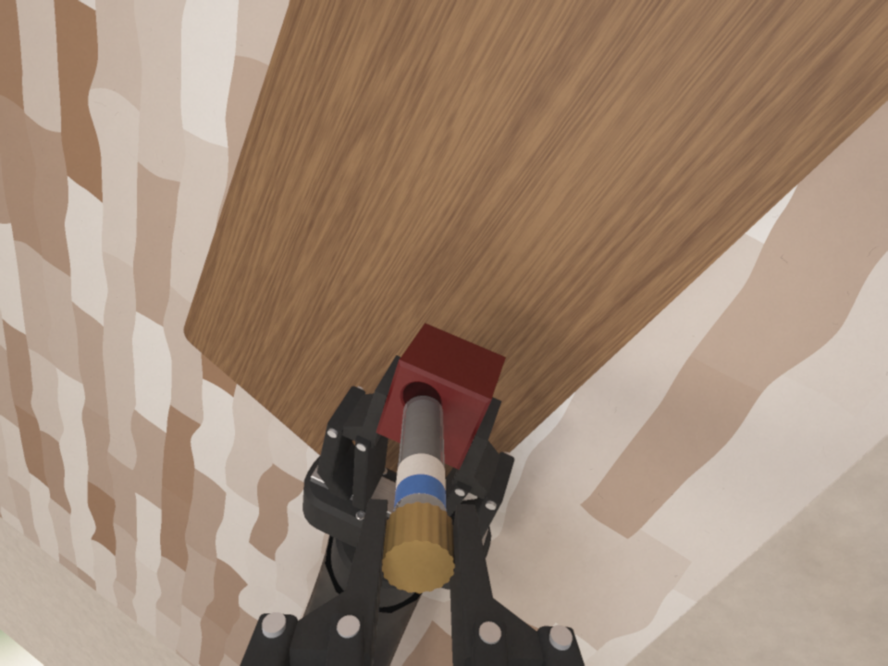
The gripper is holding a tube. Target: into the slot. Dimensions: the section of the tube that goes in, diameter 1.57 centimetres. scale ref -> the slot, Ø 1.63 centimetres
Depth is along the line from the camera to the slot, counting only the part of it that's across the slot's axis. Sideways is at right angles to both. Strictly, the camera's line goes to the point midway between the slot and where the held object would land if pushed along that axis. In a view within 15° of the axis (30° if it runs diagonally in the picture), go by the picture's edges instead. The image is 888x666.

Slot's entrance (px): (421, 400)
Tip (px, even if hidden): (423, 411)
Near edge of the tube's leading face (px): (429, 397)
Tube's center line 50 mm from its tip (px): (420, 501)
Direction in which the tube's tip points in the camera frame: [-0.02, -0.42, 0.91]
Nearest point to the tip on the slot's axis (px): (418, 404)
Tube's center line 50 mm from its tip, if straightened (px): (374, 503)
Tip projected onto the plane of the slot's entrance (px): (425, 407)

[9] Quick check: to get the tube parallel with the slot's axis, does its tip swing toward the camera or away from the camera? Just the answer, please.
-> Toward

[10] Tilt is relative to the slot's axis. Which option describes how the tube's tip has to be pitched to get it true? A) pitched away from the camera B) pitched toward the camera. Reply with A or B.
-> B

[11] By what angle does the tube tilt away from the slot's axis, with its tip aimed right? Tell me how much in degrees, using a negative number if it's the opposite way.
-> -14

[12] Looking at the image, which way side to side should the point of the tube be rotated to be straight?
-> Right

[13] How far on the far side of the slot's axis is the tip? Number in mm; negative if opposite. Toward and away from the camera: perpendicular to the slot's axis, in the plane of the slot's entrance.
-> 2

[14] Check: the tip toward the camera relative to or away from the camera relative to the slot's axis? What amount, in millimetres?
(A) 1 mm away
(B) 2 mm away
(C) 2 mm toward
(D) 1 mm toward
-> B
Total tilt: 17°
